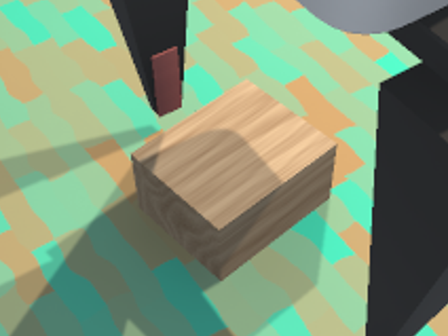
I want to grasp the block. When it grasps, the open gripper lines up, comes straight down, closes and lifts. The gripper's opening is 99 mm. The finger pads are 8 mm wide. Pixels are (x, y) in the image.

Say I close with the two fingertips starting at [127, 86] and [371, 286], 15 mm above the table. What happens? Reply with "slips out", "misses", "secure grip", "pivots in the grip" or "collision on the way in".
secure grip
